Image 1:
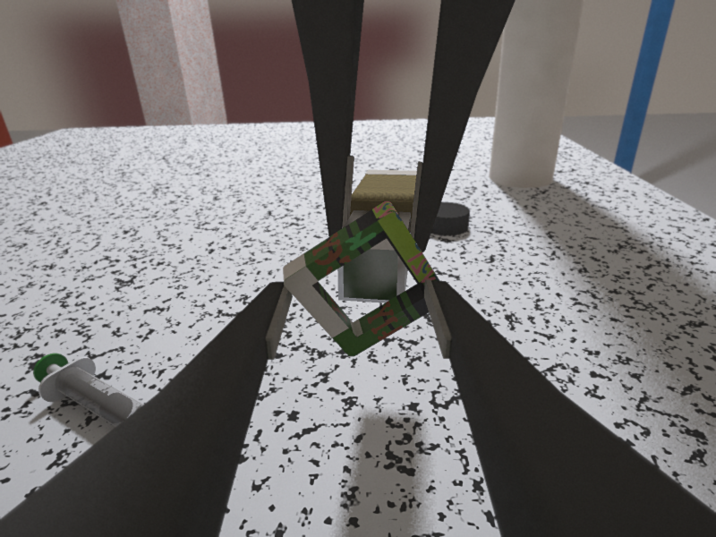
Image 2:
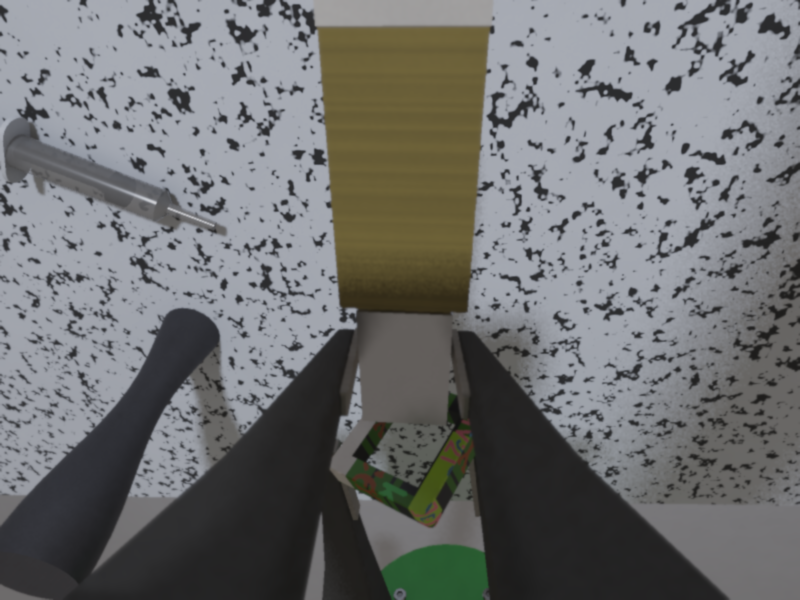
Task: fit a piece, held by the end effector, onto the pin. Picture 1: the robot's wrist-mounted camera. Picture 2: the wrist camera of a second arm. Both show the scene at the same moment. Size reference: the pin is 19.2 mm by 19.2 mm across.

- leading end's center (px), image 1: x=365, y=277
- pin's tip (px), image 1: x=370, y=274
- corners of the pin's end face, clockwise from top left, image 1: x=342, y=247, x=398, y=250, x=396, y=300, x=343, y=297
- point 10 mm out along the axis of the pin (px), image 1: x=365, y=289
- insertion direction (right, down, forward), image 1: [0.15, -0.38, 0.91]
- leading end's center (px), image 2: x=405, y=435
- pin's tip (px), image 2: x=407, y=400
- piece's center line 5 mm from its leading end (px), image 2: x=412, y=446
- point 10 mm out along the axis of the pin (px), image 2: x=406, y=430
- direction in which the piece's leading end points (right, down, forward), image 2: [-0.34, -0.73, -0.60]
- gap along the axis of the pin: 8.7 mm
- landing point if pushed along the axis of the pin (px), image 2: x=406, y=409
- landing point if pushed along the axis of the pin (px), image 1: x=369, y=264
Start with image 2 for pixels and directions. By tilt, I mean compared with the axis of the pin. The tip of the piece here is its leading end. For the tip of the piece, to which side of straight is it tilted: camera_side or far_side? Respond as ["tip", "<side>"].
["tip", "camera_side"]
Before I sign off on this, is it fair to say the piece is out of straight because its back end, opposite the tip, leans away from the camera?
Yes
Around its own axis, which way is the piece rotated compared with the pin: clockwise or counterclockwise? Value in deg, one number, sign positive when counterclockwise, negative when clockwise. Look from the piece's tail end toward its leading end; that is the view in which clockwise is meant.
31
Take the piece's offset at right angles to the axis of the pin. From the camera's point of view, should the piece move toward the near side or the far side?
Toward the far side.
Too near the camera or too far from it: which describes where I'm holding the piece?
Too near the camera.
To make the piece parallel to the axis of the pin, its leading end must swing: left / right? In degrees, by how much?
19° right
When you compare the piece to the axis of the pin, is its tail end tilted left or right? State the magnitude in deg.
19° right
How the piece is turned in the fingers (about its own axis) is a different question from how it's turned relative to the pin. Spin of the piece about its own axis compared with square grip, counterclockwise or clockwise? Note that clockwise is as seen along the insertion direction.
counterclockwise
